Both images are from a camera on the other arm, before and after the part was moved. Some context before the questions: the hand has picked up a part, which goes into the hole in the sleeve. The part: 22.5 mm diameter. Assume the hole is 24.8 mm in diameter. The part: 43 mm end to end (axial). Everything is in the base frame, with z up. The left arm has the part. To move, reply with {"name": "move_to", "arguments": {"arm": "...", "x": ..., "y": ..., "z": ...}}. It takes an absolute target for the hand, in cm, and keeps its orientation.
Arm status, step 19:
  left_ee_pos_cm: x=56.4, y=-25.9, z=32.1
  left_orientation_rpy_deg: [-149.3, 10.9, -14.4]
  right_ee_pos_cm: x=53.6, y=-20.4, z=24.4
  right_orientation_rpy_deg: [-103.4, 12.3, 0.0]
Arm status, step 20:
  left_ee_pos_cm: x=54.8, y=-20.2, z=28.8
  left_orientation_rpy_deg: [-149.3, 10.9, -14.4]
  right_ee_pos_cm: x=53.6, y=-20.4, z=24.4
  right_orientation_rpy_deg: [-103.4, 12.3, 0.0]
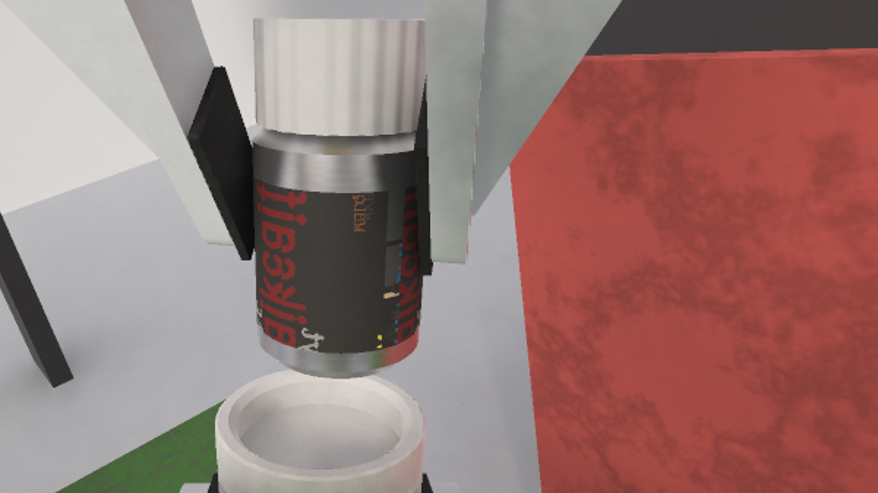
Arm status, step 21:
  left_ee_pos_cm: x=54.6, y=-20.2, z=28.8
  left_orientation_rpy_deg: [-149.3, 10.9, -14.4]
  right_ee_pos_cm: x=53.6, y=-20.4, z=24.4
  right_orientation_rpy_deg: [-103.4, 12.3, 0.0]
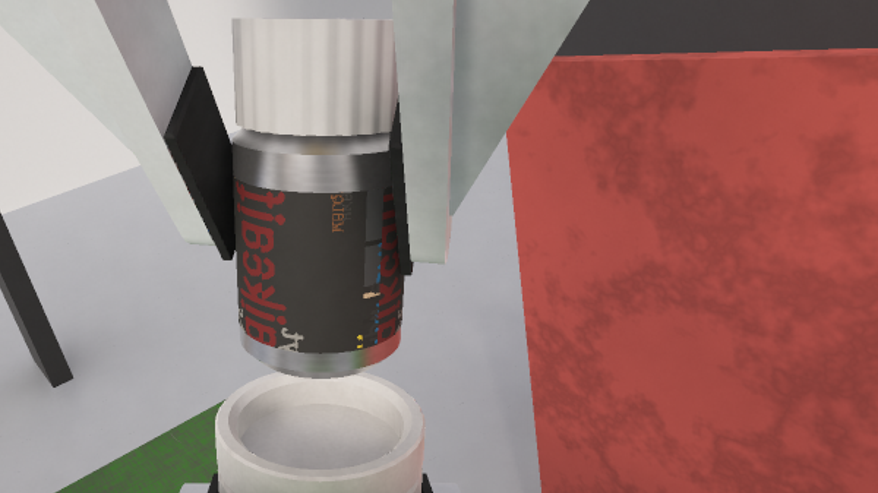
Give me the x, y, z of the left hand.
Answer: x=54.6, y=-20.2, z=28.8
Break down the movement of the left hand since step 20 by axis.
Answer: x=-0.2, y=0.0, z=0.0
